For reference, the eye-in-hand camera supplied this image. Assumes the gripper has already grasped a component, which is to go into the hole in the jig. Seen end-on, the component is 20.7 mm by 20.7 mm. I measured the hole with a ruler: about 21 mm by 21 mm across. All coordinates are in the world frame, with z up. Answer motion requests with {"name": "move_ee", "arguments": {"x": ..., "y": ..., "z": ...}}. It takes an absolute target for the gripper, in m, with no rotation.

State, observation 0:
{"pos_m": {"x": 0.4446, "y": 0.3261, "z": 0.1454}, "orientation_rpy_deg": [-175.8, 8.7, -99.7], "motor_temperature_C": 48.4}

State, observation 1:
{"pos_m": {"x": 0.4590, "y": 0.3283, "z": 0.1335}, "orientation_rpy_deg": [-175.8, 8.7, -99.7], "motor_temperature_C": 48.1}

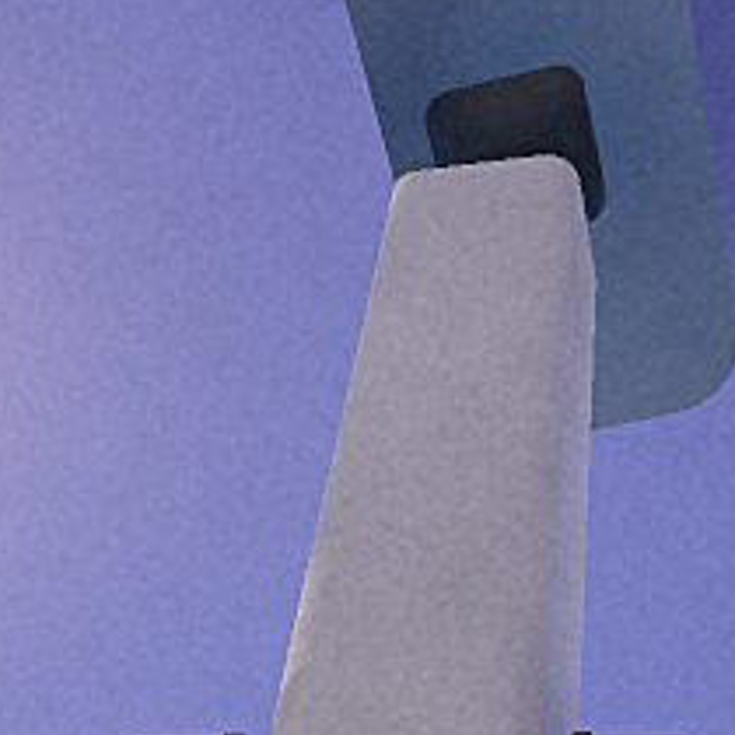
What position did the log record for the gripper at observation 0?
{"x": 0.4446, "y": 0.3261, "z": 0.1454}
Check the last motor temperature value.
48.1 C
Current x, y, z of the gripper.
{"x": 0.4590, "y": 0.3283, "z": 0.1335}
